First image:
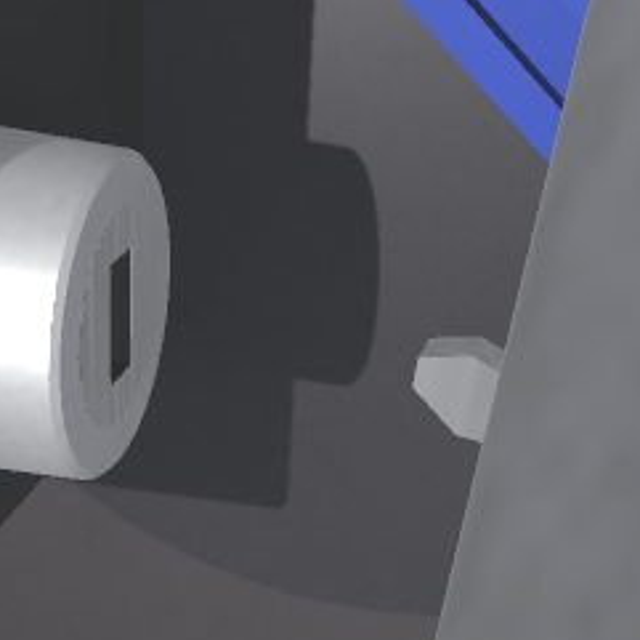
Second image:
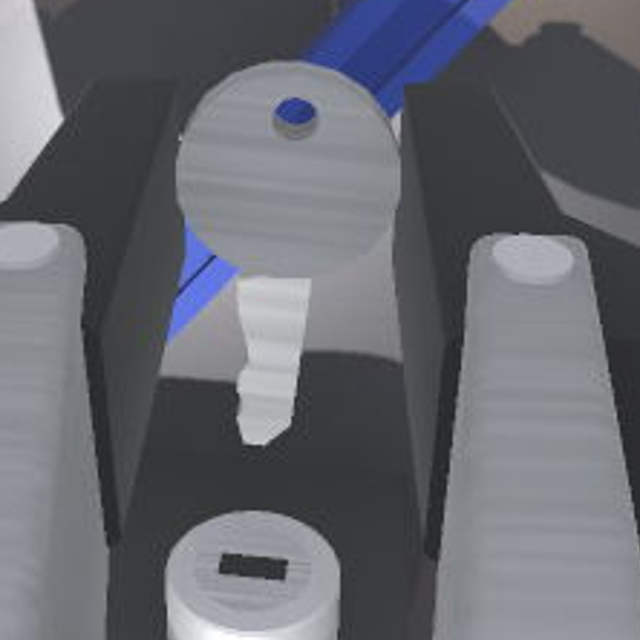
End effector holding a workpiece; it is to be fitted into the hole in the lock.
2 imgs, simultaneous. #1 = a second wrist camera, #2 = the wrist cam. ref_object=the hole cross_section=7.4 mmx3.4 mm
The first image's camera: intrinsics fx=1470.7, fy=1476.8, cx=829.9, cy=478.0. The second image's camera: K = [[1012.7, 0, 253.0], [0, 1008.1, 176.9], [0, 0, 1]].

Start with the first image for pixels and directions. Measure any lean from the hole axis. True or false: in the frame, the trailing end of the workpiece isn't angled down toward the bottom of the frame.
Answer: False
